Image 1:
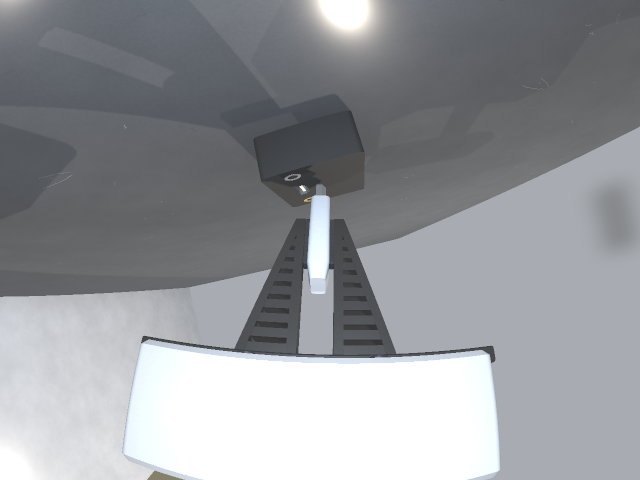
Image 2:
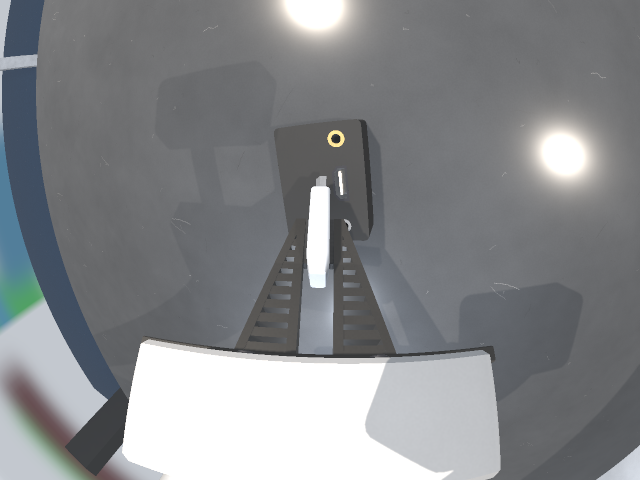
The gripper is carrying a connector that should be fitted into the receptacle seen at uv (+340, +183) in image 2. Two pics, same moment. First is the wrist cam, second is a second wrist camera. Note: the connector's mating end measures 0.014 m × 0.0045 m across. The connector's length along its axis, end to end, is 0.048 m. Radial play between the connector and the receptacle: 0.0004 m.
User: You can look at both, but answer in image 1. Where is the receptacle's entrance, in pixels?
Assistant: [303, 189]

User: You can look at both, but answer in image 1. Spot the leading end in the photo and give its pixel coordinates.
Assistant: [321, 195]

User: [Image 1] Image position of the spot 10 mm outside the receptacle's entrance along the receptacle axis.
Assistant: [307, 209]

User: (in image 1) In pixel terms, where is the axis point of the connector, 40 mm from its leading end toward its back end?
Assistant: [318, 268]

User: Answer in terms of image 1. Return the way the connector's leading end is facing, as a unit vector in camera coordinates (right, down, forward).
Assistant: [0.03, -0.81, 0.59]

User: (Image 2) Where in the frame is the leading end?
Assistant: [321, 186]

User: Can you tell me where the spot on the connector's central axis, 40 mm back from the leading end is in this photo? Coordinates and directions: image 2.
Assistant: [318, 261]

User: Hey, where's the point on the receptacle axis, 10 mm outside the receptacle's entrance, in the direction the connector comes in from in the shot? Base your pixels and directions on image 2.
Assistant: [335, 188]

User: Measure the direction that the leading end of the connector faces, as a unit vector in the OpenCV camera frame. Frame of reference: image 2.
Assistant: [0.03, -0.81, 0.59]

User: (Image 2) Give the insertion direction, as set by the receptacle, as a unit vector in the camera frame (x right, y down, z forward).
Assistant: [0.28, -0.39, 0.88]

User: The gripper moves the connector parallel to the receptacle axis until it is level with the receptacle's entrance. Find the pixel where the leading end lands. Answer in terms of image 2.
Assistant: [324, 184]

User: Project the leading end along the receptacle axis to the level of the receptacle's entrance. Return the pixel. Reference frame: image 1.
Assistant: [318, 185]

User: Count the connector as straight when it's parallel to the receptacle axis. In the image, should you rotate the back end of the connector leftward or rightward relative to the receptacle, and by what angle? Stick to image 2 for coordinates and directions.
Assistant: Leftward, 13°

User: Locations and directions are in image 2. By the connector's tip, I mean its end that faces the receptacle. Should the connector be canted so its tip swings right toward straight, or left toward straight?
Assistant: Right

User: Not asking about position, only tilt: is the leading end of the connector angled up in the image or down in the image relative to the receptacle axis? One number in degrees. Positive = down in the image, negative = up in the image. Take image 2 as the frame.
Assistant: -30

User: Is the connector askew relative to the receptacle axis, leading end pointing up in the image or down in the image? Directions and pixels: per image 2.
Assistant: Up

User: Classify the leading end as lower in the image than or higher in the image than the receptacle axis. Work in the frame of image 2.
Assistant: Lower

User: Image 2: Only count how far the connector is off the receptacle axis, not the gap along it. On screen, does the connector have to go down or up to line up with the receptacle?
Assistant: Up

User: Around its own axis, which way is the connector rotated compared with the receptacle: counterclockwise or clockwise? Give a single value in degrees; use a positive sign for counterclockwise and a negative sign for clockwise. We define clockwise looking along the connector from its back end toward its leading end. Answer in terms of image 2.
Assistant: -11
